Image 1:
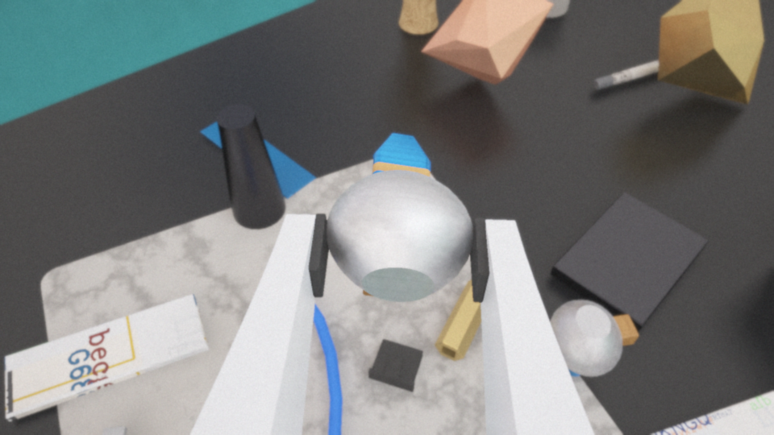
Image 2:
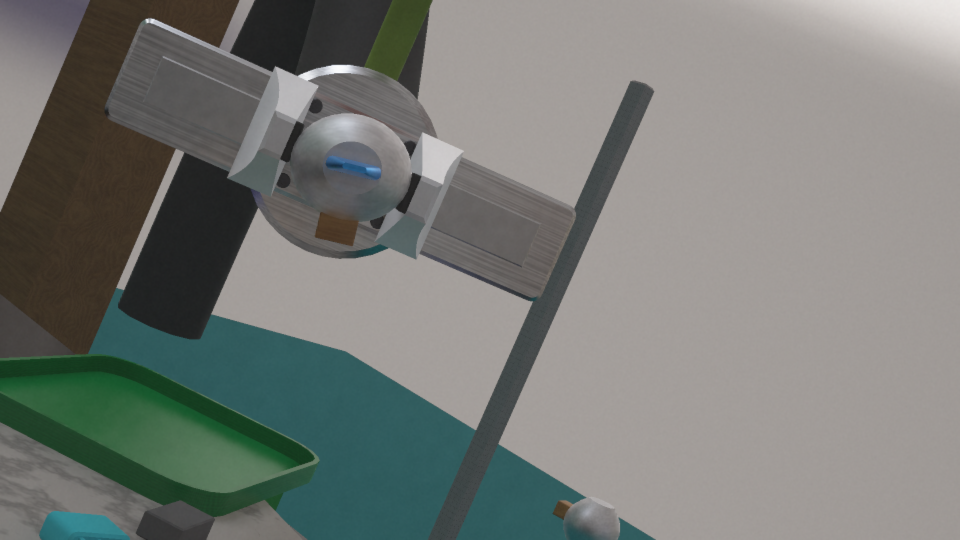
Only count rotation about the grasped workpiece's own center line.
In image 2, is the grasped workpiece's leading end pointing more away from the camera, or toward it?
Toward
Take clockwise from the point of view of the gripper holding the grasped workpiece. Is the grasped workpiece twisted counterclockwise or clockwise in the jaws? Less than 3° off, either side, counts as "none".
Clockwise
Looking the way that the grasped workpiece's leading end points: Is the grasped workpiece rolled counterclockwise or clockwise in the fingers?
Clockwise
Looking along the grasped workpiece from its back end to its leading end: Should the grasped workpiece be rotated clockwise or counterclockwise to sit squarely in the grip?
Counterclockwise
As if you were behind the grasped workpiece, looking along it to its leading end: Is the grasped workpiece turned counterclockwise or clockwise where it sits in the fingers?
Clockwise
